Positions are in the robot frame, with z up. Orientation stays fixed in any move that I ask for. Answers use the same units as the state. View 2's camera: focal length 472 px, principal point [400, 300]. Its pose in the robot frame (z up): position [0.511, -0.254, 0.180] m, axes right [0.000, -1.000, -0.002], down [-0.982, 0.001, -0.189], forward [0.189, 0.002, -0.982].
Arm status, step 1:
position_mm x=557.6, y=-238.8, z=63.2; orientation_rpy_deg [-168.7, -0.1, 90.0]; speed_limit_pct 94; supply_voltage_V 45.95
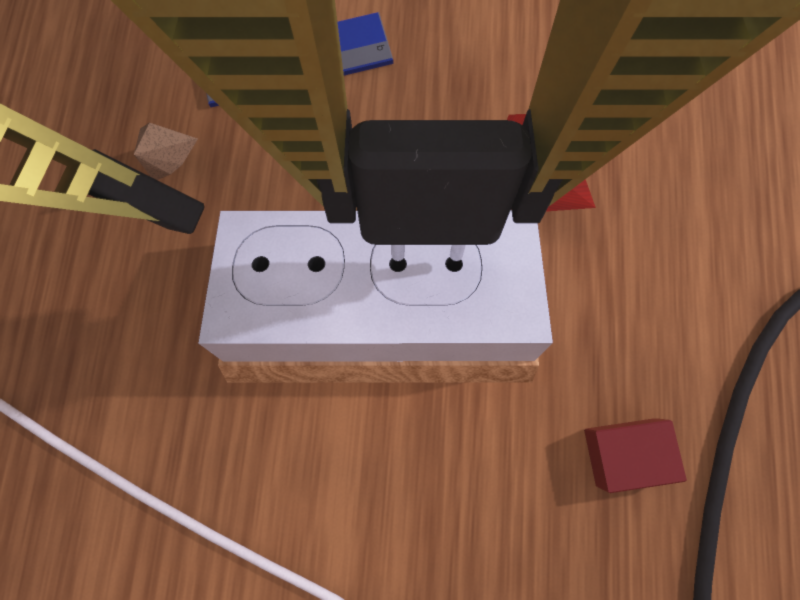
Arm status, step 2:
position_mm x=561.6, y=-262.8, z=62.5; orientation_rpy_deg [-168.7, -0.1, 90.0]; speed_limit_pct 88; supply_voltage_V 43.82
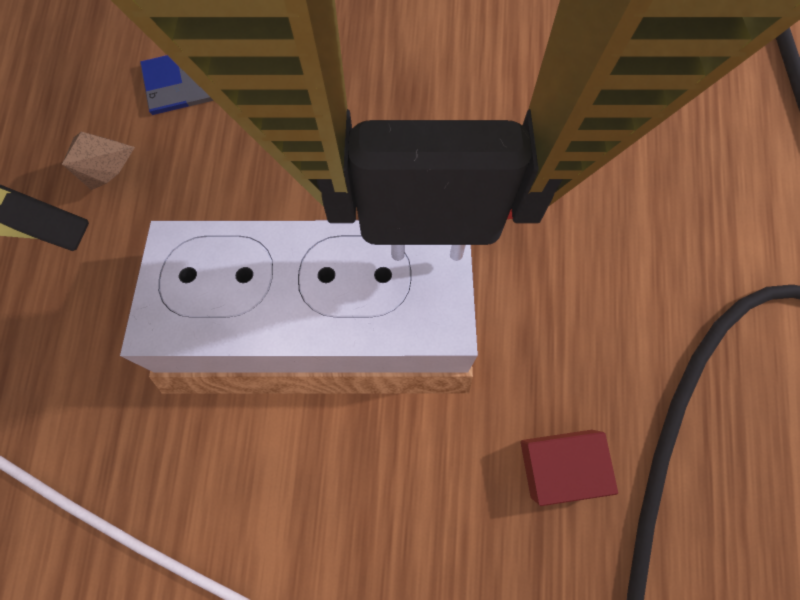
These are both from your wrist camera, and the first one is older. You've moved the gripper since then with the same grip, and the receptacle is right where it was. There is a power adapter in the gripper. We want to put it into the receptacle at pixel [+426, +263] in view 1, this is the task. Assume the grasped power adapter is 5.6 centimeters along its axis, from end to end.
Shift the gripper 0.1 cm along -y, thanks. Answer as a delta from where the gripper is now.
x=0.0, y=-1.0, z=0.0

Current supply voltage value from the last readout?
43.82 V
